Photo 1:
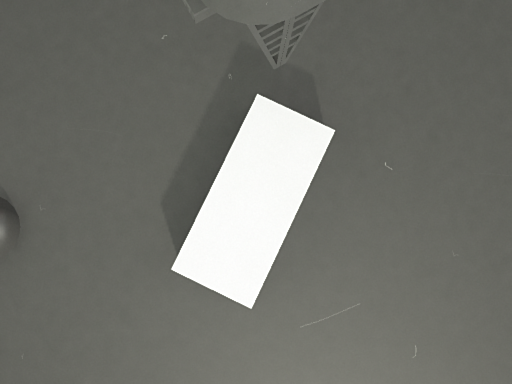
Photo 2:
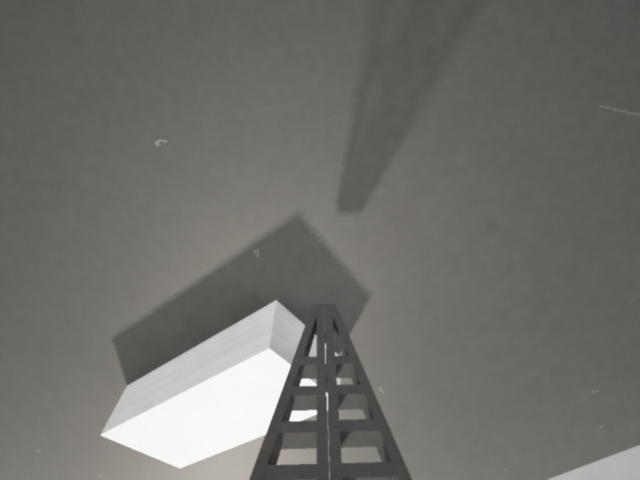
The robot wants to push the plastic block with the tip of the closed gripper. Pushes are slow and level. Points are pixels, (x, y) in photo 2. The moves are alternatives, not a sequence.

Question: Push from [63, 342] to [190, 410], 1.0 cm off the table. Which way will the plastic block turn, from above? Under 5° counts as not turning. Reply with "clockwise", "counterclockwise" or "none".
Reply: counterclockwise

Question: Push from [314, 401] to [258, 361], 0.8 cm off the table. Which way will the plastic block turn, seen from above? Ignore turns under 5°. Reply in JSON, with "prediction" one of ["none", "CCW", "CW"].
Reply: {"prediction": "CCW"}

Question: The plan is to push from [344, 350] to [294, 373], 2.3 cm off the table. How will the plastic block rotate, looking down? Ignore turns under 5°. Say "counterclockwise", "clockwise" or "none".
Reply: none
